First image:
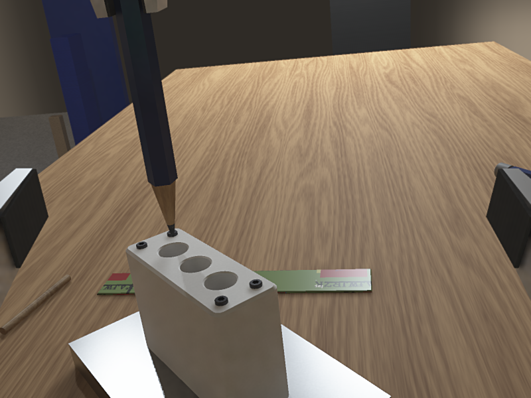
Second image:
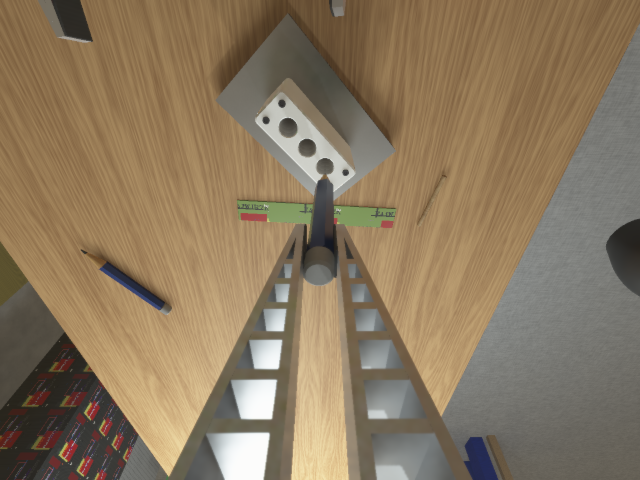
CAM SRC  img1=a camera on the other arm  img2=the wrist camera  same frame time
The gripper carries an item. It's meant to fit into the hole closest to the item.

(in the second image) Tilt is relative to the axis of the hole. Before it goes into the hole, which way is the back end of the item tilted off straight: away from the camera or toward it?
The back end is tilted 5° toward the camera.
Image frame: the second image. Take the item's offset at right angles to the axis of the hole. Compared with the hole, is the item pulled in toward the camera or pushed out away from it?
Pushed out
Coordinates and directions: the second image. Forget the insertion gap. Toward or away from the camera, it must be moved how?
Toward the camera
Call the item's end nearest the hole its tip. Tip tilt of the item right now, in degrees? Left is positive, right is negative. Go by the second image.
-2°
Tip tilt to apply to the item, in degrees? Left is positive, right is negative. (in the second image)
+2°
